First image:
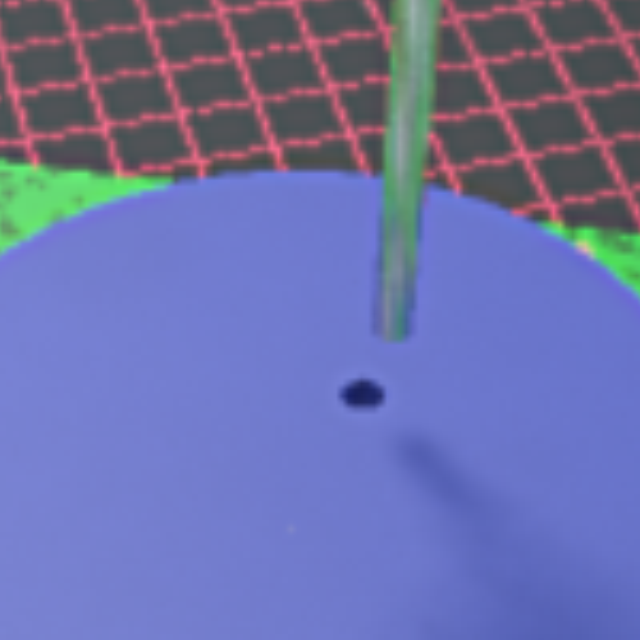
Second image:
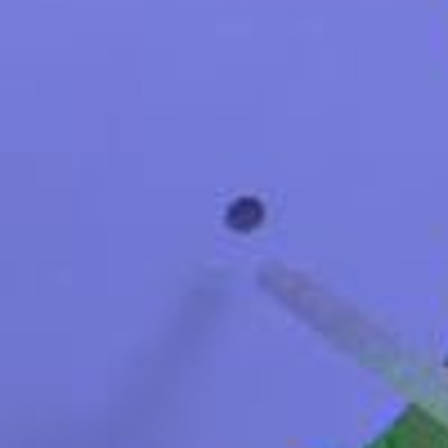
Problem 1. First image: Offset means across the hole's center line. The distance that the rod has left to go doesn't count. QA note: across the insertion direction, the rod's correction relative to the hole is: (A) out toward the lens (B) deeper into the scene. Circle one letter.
B
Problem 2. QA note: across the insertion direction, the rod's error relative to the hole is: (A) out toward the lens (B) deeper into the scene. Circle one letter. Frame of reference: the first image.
A
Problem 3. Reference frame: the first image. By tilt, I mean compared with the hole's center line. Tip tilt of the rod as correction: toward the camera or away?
As correction, the tip should be tilted 12° away from the camera.
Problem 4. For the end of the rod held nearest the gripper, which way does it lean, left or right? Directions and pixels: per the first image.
right
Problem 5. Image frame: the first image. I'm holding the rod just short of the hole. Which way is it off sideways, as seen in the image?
Right.
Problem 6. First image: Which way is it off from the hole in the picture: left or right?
Right
